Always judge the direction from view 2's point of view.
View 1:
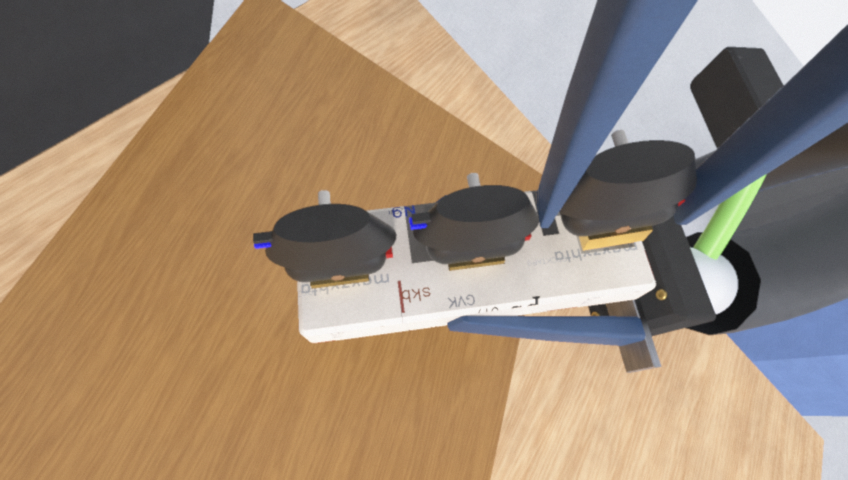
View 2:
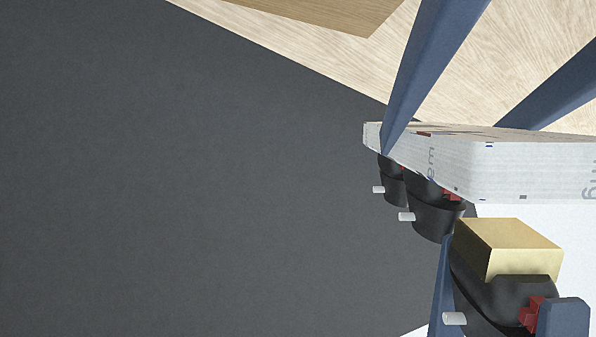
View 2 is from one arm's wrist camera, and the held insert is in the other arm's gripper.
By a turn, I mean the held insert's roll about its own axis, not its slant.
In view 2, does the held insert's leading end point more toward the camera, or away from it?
Toward
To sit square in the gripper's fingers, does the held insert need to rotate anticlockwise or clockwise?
Anticlockwise
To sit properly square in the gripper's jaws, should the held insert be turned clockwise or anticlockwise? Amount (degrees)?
6 degrees anticlockwise
